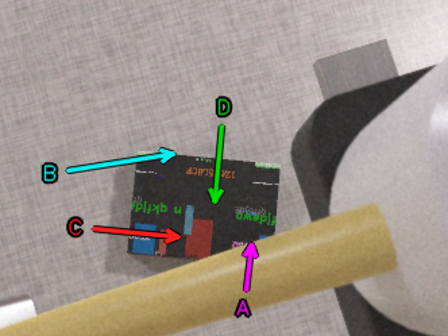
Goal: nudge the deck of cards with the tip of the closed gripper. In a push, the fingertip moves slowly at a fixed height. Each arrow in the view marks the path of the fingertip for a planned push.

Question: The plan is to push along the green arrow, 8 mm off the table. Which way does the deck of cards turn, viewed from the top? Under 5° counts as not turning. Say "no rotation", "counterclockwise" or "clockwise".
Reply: clockwise
